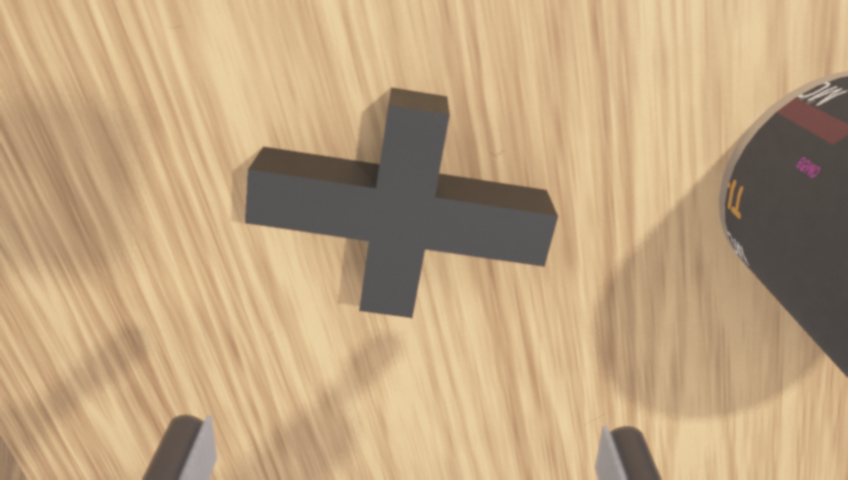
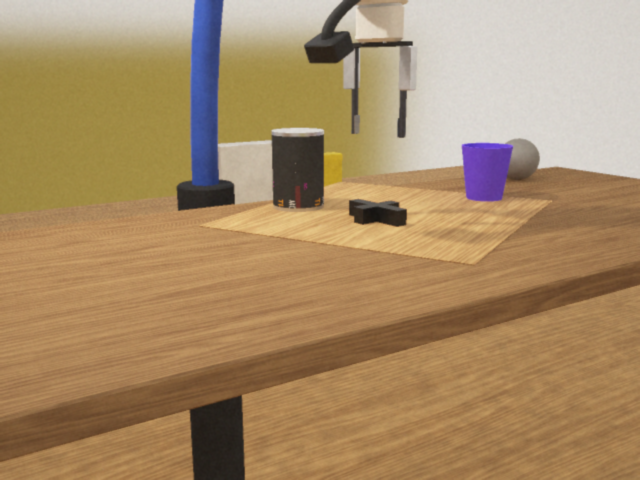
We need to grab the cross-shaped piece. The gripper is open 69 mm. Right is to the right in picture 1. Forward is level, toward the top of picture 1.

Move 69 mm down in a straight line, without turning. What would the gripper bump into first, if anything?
Nothing
